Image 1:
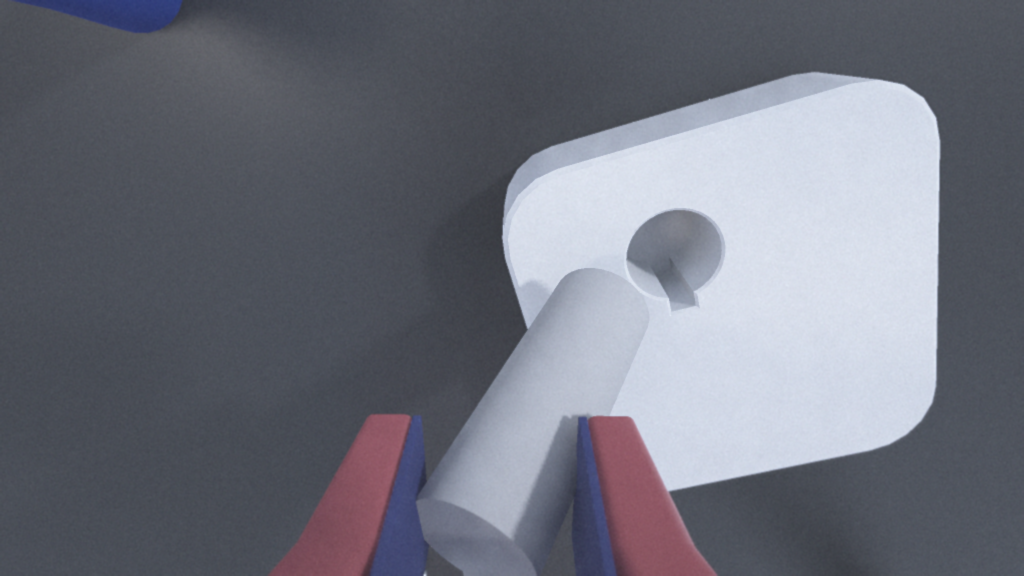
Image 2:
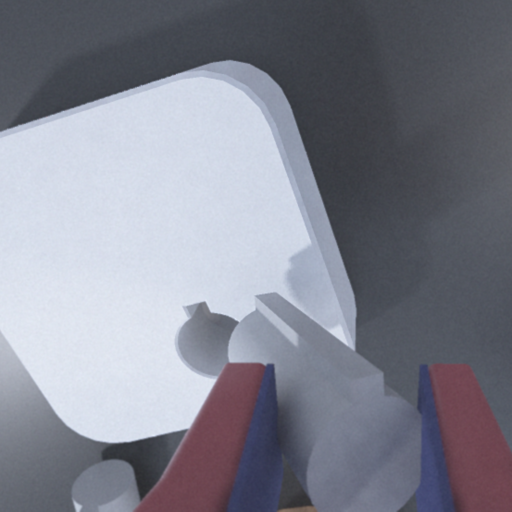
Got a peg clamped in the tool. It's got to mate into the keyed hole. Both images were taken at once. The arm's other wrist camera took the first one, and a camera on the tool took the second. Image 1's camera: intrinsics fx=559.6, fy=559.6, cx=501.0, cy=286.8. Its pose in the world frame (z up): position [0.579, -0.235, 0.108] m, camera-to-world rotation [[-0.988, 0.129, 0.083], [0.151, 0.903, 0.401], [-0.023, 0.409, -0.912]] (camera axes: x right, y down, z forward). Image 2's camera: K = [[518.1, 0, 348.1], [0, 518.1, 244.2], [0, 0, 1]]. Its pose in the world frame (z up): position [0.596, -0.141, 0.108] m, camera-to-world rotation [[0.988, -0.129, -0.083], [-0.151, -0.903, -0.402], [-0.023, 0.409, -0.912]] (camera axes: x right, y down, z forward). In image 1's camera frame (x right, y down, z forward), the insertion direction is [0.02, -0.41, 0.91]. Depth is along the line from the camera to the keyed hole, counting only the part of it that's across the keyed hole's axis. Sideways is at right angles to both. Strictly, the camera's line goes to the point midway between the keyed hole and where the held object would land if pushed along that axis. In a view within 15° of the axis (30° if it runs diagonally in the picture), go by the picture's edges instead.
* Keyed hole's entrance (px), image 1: (674, 256)
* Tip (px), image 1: (600, 308)
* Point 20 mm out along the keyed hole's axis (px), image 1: (713, 310)
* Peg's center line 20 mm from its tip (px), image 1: (551, 399)
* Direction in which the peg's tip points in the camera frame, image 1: [0.45, -0.58, 0.68]
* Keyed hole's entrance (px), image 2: (215, 346)
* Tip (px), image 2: (269, 346)
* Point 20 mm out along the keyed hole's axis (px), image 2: (184, 416)
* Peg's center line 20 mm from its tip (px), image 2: (306, 387)
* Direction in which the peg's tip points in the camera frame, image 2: [-0.41, -0.13, 0.90]
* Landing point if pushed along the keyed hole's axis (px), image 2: (276, 323)
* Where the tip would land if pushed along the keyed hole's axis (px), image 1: (594, 287)
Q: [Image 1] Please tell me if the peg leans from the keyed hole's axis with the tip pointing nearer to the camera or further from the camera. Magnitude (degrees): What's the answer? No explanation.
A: 1° nearer
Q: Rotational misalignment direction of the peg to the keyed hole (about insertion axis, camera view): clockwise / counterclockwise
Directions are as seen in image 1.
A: clockwise
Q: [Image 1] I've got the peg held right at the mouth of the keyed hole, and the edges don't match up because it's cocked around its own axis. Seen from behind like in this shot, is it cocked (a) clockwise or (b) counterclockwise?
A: a
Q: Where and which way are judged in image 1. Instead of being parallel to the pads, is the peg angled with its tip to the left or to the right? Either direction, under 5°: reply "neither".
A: Right
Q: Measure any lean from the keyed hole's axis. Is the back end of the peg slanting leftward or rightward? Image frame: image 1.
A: It slants leftward.
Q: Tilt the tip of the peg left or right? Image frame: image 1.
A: Left
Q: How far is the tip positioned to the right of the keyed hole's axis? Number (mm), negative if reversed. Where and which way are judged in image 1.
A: -14.1
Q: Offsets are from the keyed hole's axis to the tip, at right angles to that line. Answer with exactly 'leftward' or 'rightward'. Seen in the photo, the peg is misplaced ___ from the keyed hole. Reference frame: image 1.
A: leftward
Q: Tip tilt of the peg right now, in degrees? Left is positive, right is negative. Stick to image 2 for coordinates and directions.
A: +18°
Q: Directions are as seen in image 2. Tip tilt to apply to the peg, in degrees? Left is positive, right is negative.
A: -18°
